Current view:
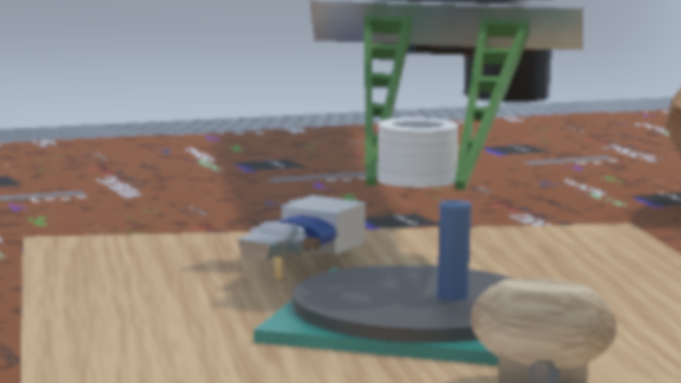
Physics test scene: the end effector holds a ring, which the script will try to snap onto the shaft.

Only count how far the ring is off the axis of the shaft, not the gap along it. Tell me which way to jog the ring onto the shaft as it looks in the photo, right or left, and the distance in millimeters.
Right, 14.3 millimeters
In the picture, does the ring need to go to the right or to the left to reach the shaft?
It needs to go to the right.
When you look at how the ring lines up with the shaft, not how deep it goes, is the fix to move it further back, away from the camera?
No
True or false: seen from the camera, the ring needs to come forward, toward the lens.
True
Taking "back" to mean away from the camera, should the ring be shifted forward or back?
forward
